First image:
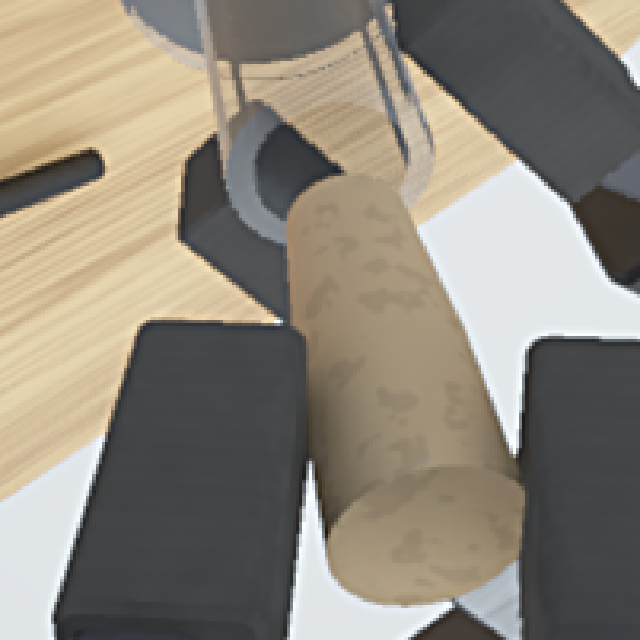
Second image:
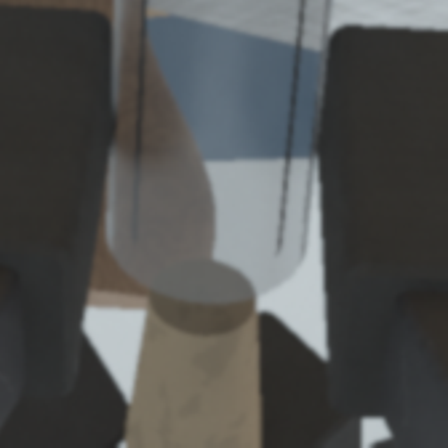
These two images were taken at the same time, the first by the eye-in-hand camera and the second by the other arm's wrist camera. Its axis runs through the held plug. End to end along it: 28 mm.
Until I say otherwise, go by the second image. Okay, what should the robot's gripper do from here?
It's lined up and straight, so push it straight in.
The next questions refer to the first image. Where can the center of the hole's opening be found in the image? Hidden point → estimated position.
[331, 167]
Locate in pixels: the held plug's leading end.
[346, 222]
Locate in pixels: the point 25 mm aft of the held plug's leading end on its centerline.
[418, 492]
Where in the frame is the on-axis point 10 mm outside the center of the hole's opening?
[354, 253]
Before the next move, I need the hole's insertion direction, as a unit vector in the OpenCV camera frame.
[-0.19, -0.56, 0.80]
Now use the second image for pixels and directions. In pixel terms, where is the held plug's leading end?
[202, 295]
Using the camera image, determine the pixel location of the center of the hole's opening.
[207, 231]
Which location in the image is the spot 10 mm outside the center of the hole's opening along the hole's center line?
[200, 328]
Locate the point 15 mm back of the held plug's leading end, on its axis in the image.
[193, 432]
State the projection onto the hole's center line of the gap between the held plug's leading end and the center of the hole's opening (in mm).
6.6 mm
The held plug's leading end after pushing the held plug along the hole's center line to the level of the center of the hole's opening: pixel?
[207, 231]
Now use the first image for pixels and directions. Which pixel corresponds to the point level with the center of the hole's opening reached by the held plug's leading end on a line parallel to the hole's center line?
[331, 167]
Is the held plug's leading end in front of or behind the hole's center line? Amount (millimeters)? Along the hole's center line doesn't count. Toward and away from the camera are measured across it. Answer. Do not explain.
0.0 mm
